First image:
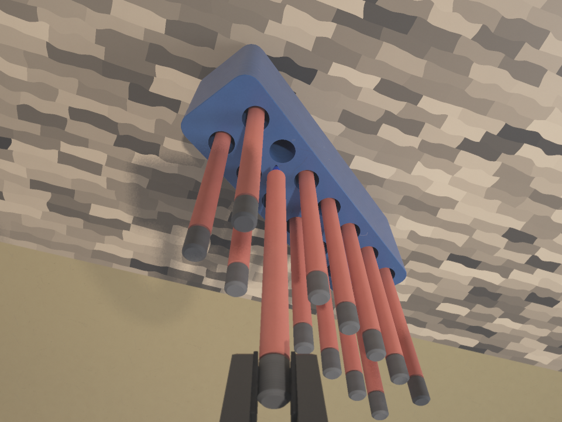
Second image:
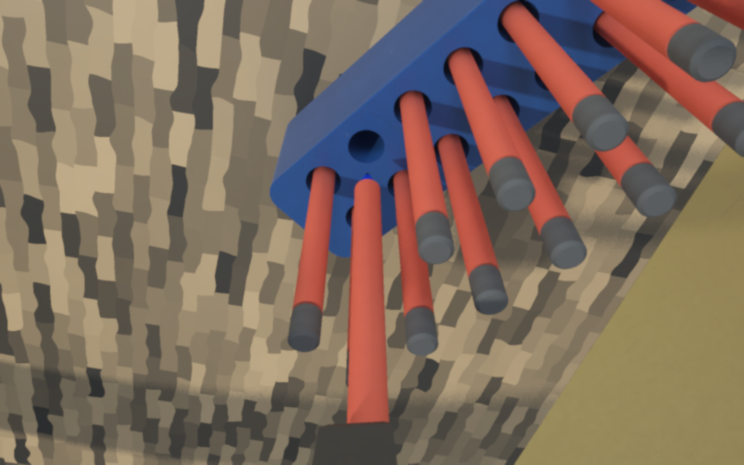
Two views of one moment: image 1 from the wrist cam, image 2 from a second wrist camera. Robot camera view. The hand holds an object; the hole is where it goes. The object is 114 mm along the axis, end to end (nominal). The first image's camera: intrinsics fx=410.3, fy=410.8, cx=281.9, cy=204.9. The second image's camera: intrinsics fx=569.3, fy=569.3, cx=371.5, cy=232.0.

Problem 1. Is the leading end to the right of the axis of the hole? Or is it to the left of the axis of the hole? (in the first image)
left
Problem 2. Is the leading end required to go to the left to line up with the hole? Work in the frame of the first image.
no
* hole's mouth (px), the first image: (282, 151)
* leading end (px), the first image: (276, 165)
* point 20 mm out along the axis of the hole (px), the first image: (282, 172)
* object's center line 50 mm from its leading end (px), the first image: (275, 233)
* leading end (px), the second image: (367, 173)
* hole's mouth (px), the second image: (366, 146)
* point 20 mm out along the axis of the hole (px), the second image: (366, 174)
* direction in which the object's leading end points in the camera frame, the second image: [-0.01, -0.57, 0.82]
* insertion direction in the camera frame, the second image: [-0.01, -0.57, 0.82]
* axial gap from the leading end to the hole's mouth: 14.0 mm
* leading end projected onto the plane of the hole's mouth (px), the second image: (367, 154)
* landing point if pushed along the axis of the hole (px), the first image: (276, 151)
